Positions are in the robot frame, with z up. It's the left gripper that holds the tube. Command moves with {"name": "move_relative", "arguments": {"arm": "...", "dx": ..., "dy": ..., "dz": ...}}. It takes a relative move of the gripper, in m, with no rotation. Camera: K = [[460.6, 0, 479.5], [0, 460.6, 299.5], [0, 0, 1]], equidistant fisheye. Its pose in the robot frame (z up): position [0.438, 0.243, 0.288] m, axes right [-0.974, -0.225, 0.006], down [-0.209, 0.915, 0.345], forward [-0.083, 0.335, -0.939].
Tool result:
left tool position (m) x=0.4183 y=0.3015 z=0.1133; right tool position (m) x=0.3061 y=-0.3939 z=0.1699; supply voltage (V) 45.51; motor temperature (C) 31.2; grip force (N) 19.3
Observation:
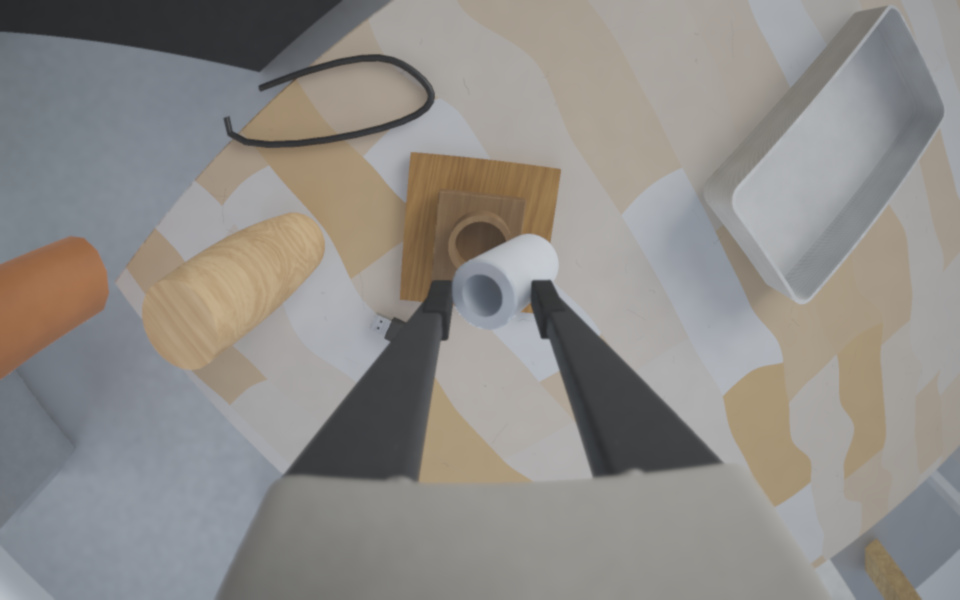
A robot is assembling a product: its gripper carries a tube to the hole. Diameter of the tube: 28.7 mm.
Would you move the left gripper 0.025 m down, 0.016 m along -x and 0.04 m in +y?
{"name": "move_relative", "arguments": {"arm": "left", "dx": -0.0160, "dy": 0.0400, "dz": -0.0250}}
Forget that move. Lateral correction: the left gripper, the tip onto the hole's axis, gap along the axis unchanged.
{"name": "move_relative", "arguments": {"arm": "left", "dx": 0.0234, "dy": 0.0054, "dz": 0.0000}}
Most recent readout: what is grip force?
19.3 N
